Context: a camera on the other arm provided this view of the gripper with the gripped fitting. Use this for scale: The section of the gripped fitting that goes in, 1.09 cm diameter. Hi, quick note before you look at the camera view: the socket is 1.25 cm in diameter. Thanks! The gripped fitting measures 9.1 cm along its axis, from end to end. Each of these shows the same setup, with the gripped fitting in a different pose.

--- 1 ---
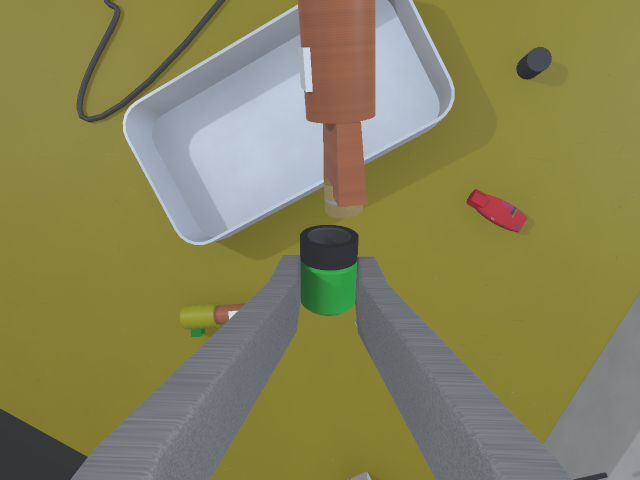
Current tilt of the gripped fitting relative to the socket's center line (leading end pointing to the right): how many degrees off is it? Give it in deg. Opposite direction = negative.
4.0

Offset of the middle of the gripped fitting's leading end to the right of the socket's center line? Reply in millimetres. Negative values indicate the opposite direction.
4.2

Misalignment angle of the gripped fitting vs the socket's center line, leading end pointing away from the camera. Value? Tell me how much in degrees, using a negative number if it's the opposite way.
3.1

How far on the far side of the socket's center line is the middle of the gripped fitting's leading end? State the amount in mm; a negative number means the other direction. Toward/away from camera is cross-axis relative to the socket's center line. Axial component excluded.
-2.2

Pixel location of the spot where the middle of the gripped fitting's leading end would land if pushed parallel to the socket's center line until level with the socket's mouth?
(343, 238)

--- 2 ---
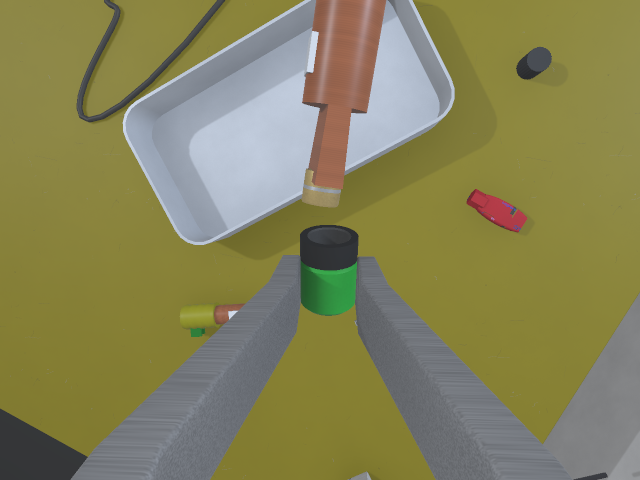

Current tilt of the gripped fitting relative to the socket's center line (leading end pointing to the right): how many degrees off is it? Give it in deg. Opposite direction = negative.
-7.9

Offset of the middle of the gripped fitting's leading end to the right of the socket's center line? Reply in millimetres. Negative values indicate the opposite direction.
-3.0

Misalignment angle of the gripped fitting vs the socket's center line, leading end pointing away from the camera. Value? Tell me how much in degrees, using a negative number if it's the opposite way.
-10.5

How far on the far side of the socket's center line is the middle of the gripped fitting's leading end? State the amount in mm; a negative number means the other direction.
-1.4

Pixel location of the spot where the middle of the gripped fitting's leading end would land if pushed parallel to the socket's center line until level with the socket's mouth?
(319, 237)

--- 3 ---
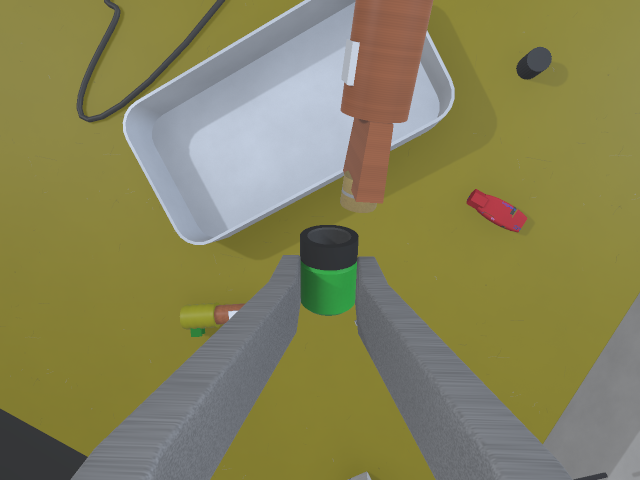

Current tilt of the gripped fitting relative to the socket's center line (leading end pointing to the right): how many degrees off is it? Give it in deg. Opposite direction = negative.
-6.3

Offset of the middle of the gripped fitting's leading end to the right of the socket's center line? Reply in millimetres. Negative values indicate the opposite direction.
8.3

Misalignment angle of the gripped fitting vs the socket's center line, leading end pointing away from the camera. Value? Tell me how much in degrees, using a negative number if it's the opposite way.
4.6

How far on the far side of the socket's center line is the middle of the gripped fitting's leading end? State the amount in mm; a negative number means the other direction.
2.2

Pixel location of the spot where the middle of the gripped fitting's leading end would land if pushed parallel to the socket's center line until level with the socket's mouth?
(356, 233)

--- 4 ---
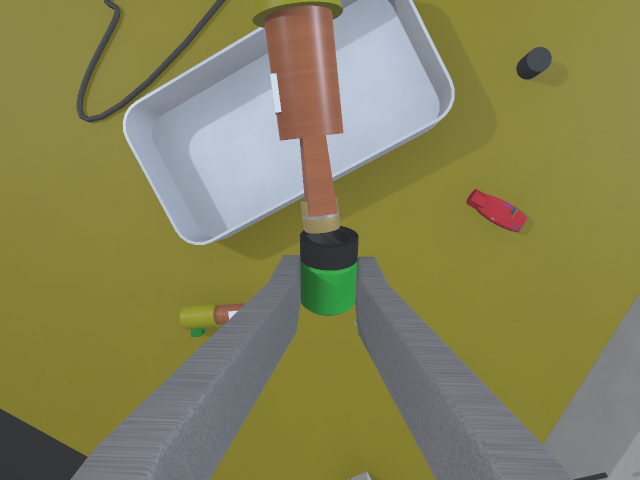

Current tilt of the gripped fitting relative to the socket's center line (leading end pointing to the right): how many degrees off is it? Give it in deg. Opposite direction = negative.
7.4

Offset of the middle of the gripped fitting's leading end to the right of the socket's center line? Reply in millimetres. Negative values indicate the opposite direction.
-2.2

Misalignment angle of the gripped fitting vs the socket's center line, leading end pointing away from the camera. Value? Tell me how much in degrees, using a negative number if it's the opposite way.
-9.6

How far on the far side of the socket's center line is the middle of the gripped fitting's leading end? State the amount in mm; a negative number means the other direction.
-1.5

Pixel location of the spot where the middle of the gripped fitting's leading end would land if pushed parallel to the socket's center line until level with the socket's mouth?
(322, 237)

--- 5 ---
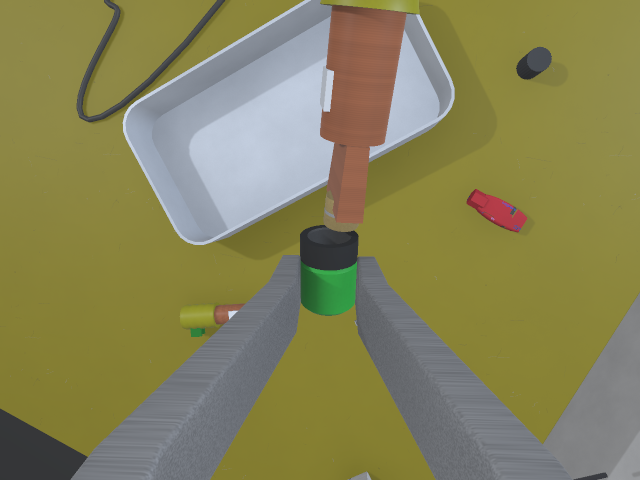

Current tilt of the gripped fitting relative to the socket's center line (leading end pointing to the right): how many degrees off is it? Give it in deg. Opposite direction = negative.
-4.9

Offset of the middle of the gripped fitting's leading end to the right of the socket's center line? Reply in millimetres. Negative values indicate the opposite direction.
3.4

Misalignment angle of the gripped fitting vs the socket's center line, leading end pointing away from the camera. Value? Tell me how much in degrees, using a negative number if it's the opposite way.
4.4

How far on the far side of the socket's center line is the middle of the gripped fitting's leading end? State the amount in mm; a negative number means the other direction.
2.6

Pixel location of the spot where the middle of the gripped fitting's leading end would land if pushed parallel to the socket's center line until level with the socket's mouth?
(340, 232)

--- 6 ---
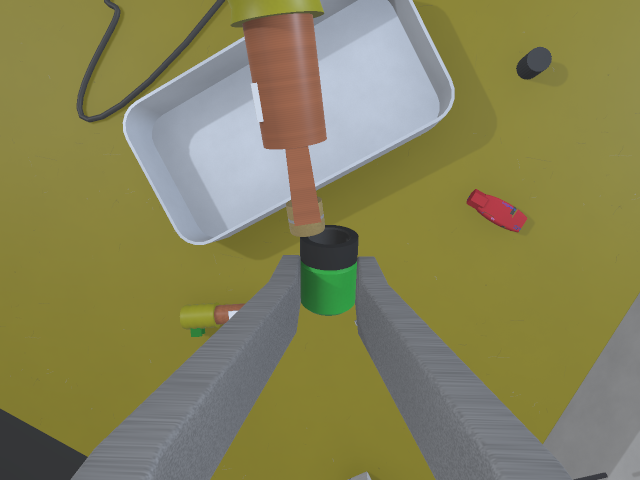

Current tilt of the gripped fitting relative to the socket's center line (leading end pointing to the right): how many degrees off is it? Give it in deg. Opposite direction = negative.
7.7

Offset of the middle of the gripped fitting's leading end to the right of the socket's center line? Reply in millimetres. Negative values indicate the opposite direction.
-6.6

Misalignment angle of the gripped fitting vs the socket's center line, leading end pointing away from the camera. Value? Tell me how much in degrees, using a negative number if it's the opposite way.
-1.2

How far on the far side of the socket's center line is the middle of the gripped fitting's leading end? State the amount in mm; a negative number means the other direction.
1.9

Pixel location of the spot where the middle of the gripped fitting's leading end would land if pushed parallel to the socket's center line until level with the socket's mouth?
(307, 232)

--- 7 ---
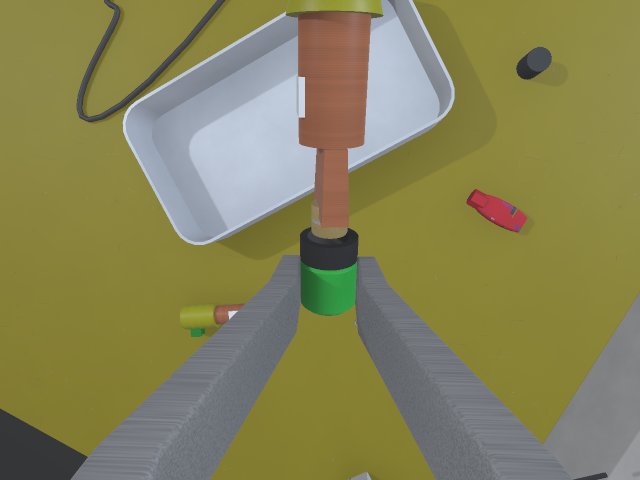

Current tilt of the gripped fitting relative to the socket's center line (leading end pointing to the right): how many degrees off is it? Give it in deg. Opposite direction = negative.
0.0

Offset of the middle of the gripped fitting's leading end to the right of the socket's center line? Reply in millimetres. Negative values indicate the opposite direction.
0.0

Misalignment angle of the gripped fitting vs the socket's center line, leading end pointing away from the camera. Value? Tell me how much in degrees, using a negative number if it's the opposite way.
0.0

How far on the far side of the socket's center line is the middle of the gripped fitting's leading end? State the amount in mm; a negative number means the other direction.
0.0

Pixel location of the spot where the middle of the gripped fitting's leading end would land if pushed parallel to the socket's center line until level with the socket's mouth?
(329, 235)

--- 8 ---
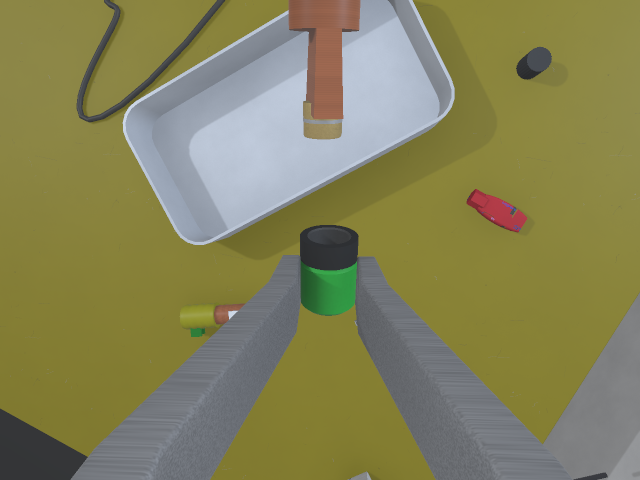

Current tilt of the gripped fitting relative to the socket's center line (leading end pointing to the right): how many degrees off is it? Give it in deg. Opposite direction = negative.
0.0

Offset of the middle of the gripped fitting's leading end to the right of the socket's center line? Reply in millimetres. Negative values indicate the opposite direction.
-2.6

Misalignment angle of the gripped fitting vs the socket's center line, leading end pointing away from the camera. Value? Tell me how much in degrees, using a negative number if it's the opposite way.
0.0

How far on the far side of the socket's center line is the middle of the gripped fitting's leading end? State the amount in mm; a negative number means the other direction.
3.6

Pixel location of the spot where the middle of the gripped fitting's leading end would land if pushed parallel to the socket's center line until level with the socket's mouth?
(321, 230)
